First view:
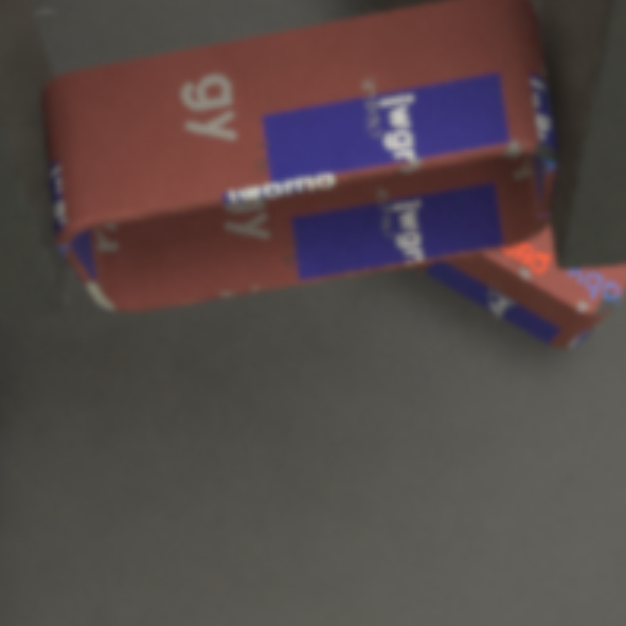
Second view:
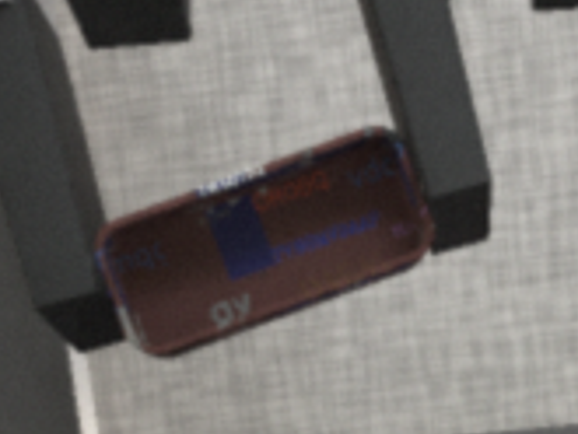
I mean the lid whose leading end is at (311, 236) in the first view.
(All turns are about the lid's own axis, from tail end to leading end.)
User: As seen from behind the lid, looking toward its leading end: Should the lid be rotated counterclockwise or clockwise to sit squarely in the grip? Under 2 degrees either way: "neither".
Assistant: Counterclockwise
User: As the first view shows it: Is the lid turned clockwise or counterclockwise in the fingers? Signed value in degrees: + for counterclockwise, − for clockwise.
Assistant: 5
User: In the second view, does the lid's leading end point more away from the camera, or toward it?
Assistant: Toward
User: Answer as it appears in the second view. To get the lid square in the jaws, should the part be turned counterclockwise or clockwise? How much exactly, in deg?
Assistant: Clockwise, 5 degrees
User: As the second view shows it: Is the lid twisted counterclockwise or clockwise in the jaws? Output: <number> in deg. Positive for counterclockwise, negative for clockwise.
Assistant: 5
